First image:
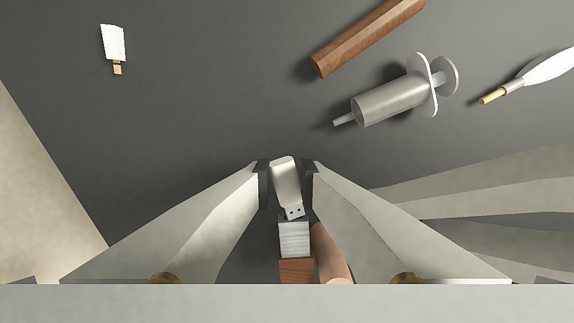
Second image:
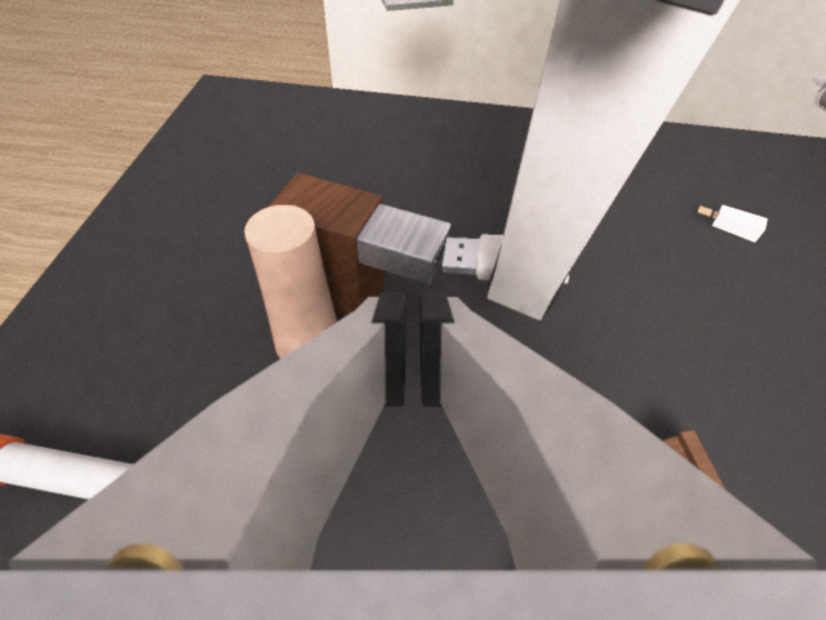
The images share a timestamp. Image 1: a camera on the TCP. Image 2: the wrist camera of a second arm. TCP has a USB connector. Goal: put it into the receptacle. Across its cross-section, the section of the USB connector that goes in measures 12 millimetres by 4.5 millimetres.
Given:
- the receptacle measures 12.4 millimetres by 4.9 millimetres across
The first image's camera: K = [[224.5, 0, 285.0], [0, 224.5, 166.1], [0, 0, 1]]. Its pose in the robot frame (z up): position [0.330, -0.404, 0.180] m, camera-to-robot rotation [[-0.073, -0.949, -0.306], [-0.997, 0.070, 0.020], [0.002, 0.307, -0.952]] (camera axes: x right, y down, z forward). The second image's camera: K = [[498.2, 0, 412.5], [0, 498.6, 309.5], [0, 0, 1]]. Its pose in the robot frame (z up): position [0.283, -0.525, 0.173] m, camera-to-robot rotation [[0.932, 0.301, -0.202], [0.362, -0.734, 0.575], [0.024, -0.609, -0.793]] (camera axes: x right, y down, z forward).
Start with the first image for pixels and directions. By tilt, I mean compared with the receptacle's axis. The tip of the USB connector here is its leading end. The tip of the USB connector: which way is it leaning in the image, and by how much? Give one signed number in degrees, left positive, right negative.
-10°
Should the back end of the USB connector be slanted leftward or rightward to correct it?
It should be slanted rightward.
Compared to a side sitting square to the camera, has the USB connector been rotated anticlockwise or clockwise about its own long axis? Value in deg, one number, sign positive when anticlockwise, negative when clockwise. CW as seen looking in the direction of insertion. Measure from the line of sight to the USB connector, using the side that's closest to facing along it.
6
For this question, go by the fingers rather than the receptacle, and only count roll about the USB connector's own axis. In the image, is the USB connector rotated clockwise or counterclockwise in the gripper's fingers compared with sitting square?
counterclockwise
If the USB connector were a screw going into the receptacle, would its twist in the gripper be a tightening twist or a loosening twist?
It would be a loosening twist of 14 degrees.
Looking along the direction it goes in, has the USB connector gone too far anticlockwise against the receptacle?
Yes
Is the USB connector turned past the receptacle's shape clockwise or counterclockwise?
counterclockwise
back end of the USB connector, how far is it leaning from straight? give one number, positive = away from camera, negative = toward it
-9°
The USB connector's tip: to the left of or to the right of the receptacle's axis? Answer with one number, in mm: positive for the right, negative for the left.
2.2
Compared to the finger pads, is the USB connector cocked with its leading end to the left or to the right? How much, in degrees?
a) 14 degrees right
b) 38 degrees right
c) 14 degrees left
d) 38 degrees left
a
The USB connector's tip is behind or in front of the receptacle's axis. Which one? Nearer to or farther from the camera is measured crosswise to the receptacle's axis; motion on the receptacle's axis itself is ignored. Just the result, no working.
In front
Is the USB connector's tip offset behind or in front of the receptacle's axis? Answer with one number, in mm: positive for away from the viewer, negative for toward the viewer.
-2.5
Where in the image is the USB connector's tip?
(296, 216)
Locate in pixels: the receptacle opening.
(293, 217)
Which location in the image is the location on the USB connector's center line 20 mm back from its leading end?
(289, 191)
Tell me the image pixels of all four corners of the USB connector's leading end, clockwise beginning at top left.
(287, 217), (303, 211), (305, 214), (288, 221)
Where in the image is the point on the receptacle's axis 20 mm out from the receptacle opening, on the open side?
(291, 190)
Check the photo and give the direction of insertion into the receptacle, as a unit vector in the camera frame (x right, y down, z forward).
[0.07, 0.95, 0.31]
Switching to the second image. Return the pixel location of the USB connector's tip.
(444, 255)
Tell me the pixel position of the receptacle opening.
(440, 254)
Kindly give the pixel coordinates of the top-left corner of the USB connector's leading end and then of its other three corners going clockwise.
(446, 237), (447, 244), (443, 273), (441, 266)
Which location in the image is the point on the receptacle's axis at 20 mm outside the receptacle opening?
(494, 270)
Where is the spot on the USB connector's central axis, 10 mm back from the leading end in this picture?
(473, 256)
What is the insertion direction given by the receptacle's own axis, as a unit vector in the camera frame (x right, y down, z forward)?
[-0.93, -0.30, 0.20]
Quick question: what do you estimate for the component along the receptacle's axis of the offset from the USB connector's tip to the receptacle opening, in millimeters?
2.1
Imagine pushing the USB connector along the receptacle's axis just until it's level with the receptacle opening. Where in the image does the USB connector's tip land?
(439, 253)
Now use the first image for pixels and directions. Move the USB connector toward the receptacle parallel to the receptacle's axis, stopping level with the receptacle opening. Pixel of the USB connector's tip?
(296, 218)
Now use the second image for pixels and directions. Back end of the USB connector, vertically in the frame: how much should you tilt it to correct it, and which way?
13°, down
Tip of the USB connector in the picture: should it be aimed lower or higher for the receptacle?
higher
